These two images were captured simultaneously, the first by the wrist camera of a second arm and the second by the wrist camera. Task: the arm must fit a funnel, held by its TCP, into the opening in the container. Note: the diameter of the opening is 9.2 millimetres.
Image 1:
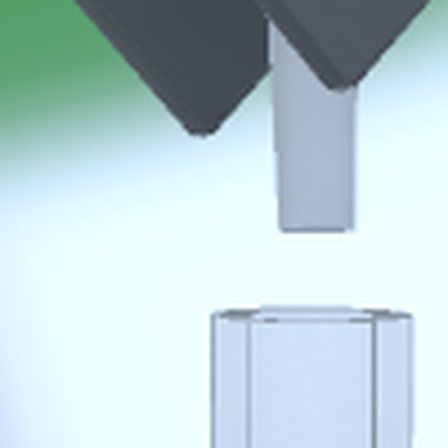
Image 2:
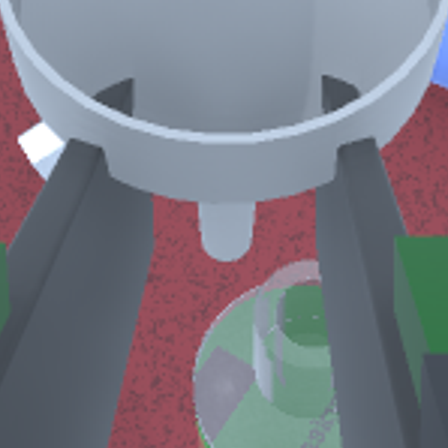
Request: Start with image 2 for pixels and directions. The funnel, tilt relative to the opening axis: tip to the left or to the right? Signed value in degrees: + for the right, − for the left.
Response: -1

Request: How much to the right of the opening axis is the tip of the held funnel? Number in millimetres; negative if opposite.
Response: -10.7

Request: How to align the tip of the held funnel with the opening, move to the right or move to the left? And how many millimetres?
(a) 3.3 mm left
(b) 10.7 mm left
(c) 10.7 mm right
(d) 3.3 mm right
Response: c
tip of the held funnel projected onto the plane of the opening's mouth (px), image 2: [228, 265]
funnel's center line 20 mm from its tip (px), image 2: [226, 160]
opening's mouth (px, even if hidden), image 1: [312, 315]
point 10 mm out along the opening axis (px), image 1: [312, 175]
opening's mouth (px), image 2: [312, 313]

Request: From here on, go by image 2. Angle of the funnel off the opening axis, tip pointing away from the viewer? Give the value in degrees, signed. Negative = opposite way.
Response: 2

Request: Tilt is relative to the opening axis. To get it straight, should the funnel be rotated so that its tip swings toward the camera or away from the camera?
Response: Toward the camera
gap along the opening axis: 7.6 mm
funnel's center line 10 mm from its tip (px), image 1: [314, 100]
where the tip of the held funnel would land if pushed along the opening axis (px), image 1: [316, 327]
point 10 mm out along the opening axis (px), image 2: [315, 278]
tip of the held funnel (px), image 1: [316, 230]

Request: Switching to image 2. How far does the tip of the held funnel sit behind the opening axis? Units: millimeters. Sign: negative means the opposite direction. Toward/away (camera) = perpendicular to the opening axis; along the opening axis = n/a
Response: 6.4

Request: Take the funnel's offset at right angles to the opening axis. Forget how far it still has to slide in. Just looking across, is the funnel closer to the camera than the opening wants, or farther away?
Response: farther away
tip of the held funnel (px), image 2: [226, 238]
